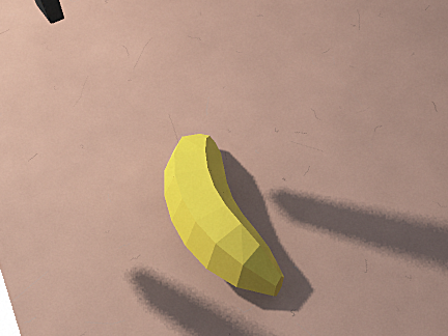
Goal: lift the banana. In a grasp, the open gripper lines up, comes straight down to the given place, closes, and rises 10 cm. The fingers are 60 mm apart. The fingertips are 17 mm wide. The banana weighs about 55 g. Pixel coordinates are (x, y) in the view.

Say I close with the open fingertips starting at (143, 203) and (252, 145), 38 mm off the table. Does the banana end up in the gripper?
No.
